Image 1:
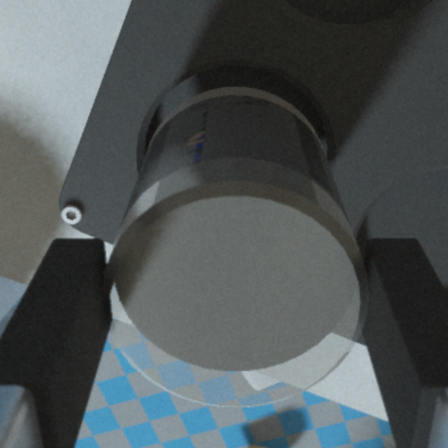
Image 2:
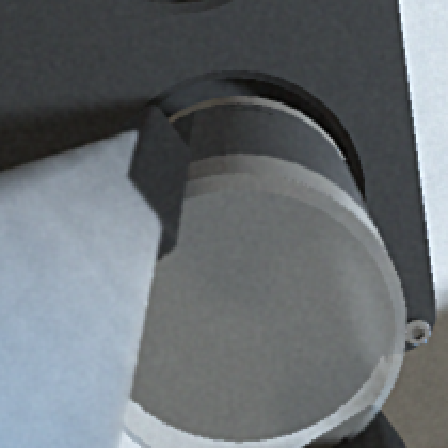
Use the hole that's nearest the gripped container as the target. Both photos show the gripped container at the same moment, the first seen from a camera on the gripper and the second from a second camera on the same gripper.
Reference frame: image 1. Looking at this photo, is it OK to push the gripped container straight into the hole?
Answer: Yes. It's lined up and straight, so slide it straight in.
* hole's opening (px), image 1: (236, 161)
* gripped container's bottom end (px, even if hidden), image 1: (235, 175)
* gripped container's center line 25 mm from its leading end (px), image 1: (235, 211)
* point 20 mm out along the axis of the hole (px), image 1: (236, 187)
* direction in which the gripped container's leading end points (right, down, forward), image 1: [0.00, -0.47, 0.88]
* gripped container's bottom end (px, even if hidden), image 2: (237, 211)
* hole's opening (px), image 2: (234, 201)
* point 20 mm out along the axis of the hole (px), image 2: (234, 226)
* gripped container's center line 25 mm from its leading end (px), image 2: (238, 246)
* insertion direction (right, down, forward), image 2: [0.03, -0.32, 0.95]
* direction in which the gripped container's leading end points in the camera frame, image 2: [0.03, -0.32, 0.95]
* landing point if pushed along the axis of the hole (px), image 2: (237, 200)
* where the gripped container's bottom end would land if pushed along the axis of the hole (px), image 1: (235, 163)
